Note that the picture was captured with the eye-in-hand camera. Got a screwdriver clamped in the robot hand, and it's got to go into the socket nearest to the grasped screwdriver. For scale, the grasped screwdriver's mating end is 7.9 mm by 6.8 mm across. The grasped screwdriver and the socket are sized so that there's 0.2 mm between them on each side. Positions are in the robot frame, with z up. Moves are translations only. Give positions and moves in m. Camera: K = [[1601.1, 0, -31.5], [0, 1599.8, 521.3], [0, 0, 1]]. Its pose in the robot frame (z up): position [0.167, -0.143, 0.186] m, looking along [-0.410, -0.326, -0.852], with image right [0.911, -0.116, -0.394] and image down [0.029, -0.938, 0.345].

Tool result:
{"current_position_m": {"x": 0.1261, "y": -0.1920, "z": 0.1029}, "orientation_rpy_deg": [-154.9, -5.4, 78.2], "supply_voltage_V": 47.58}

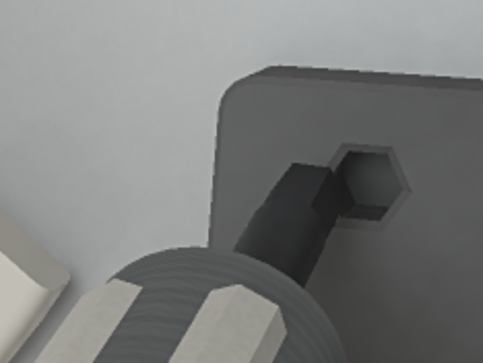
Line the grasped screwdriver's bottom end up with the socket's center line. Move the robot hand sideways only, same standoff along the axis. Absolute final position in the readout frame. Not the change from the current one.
{"x": 0.1305, "y": -0.1926, "z": 0.1029}

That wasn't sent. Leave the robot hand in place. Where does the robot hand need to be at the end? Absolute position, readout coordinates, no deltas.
{"x": 0.1261, "y": -0.1920, "z": 0.1029}
